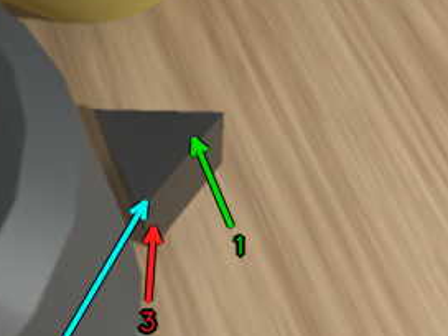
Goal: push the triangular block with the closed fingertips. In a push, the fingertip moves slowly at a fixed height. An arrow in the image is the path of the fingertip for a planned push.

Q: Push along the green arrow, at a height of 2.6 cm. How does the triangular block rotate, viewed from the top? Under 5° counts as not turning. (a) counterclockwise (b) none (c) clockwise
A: a

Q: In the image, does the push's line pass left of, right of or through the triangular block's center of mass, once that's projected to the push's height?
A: Right of it

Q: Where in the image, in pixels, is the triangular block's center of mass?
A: [158, 168]
